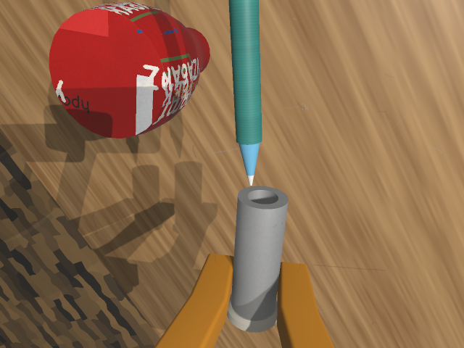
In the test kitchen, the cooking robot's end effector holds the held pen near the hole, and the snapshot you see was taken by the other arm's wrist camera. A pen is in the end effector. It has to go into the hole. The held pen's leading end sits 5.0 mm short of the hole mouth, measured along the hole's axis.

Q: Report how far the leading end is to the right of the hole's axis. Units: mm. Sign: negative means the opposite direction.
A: -3.8

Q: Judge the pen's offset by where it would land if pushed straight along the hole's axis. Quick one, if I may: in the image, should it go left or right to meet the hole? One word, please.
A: right

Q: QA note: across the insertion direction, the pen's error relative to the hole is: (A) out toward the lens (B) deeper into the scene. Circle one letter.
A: A

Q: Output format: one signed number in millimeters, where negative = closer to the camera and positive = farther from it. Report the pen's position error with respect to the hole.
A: -3.1

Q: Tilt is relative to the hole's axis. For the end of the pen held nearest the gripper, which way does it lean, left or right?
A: left
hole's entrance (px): x=262, y=196
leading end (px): x=250, y=185
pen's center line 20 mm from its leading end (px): x=248, y=117
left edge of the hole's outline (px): x=247, y=195
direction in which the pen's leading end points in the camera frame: [0.06, 0.93, 0.38]
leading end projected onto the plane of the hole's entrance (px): x=249, y=200
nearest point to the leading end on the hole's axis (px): x=264, y=181
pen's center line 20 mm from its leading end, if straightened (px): x=256, y=117
